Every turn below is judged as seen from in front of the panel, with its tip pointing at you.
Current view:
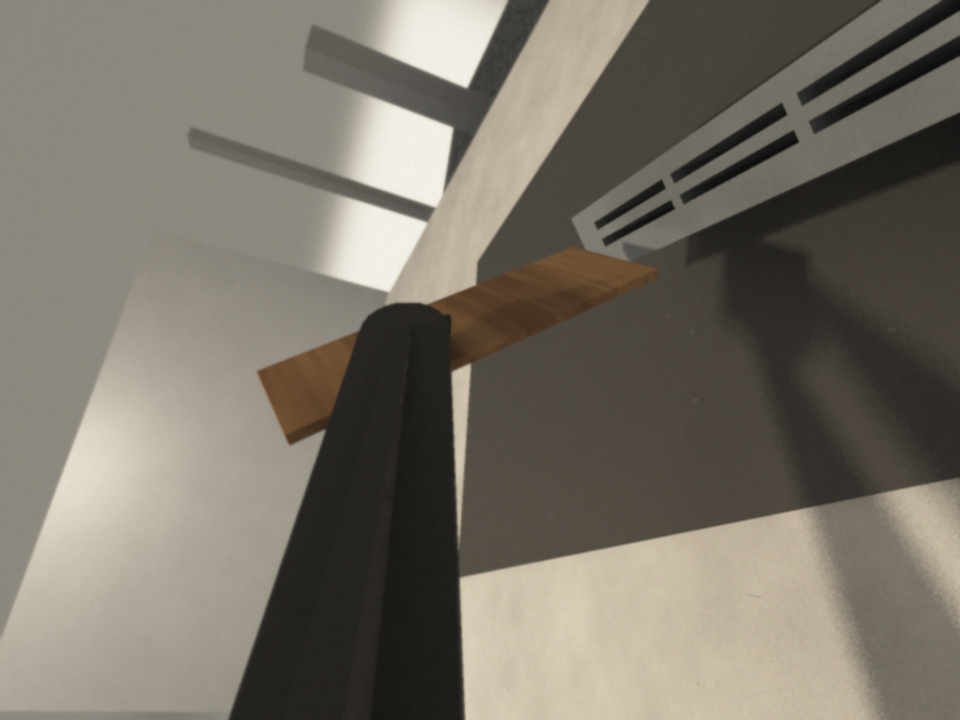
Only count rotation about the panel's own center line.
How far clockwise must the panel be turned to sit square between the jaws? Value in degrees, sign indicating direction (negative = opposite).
-20
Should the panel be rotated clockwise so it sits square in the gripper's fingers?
no
